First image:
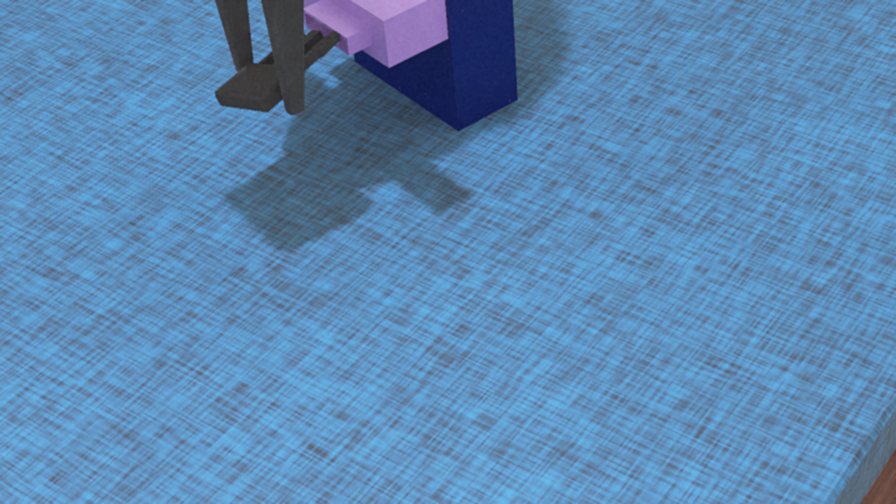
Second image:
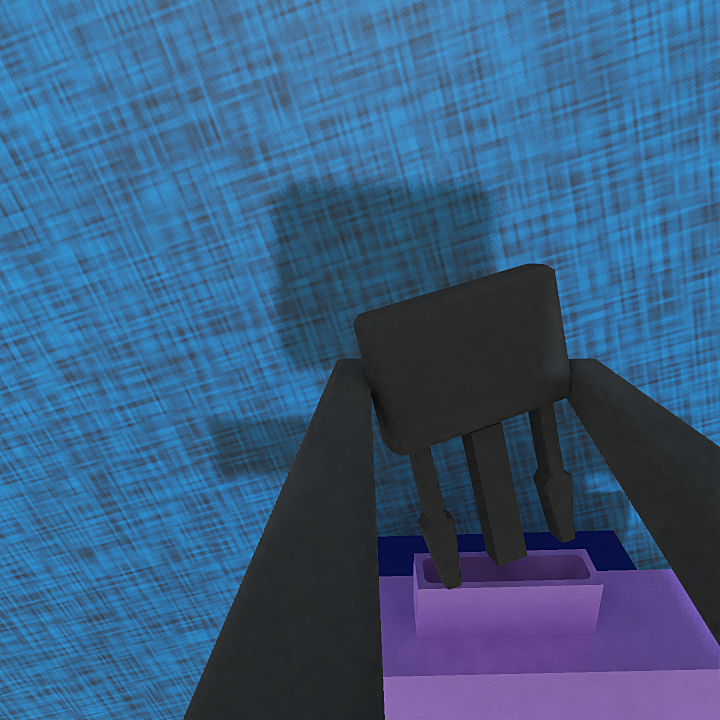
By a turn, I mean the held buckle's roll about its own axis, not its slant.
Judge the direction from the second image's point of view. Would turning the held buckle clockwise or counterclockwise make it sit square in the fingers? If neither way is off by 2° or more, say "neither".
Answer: Clockwise
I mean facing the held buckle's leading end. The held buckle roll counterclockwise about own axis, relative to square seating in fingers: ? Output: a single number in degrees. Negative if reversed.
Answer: -15
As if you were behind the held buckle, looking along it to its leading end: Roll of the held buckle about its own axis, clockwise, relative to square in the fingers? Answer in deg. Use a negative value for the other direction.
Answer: -15
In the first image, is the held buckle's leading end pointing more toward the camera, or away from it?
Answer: Away
